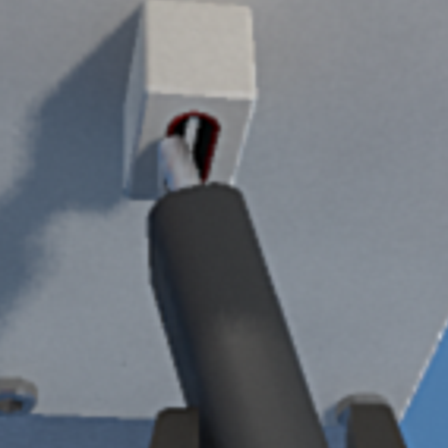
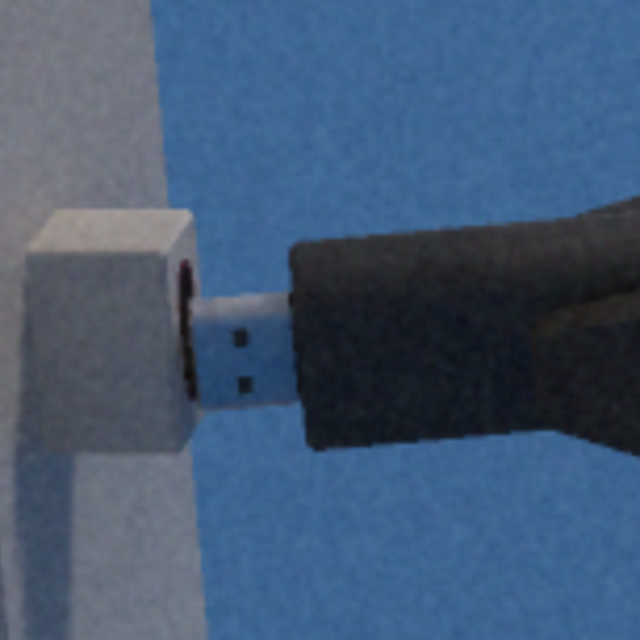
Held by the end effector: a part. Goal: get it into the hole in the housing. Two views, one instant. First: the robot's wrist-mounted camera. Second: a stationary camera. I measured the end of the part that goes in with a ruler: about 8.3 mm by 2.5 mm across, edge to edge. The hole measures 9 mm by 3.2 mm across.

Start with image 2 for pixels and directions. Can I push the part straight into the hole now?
No. Swing the part's tail end 5.1 degrees toward the bottom of the picture and 11.8 degrees to the near side, pivoting on its leading end. Turn it 8.7 degrees clockwise, as seen from its tail end. Shift the part 1.8 mm toward the top of the picture and 0.5 mm to the far side. Then push it straight in.
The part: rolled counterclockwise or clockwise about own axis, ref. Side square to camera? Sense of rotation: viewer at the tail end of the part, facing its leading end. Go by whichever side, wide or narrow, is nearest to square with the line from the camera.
Counterclockwise
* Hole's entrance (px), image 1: (188, 151)
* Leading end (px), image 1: (172, 165)
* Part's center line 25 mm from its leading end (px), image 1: (257, 436)
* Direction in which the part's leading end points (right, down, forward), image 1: [-0.26, -0.78, 0.57]
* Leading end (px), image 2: (193, 356)
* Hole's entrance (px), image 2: (188, 330)
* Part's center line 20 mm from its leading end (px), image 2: (490, 330)
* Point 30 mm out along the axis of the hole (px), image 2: (631, 330)
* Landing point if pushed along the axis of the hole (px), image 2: (186, 356)
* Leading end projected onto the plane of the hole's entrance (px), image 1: (172, 161)
